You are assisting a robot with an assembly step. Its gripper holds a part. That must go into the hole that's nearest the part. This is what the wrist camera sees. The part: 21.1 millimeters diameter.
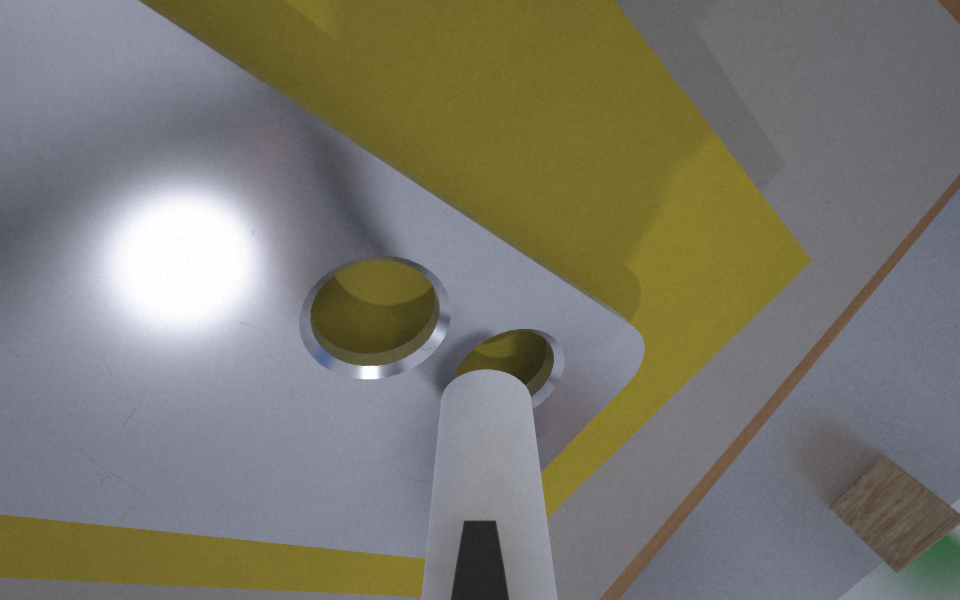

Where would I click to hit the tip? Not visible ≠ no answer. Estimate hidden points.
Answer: (486, 403)
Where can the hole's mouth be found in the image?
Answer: (509, 378)
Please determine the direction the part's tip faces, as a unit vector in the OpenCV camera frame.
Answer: [0.00, -0.54, 0.84]
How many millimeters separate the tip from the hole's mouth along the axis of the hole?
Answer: 6.7 mm
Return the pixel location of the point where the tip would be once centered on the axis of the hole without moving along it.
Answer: (519, 396)
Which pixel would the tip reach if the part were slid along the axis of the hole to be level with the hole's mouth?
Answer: (477, 384)
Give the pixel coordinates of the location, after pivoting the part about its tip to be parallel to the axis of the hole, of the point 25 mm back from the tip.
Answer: (527, 496)
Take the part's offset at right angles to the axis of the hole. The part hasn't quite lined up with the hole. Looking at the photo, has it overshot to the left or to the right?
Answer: It has overshot to the left.
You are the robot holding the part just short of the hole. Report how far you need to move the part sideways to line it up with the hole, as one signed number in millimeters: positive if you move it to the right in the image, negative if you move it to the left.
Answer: +7.7 mm
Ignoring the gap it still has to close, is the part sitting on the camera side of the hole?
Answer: Yes
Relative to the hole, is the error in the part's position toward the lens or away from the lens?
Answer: Toward the lens
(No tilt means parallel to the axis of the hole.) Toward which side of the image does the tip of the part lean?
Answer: Right
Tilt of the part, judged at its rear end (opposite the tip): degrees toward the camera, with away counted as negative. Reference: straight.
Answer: 7°
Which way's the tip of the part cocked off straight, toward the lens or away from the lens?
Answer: Away
